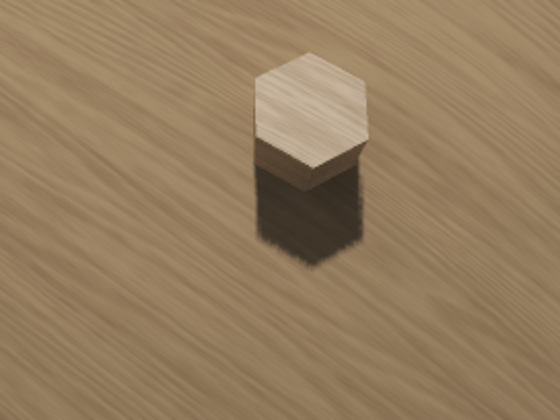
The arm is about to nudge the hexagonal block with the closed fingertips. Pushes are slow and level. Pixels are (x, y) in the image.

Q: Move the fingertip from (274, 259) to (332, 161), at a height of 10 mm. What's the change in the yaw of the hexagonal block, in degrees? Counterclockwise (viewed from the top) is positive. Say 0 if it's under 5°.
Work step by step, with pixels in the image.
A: In the image, it goes mostly up.
The center of mass is at (307, 123). Projected to the push's height, it's at (306, 127).
The push's line passes right of the center of mass.
Pushing up, right of the center of mass, turns it counterclockwise.
Answer: 32
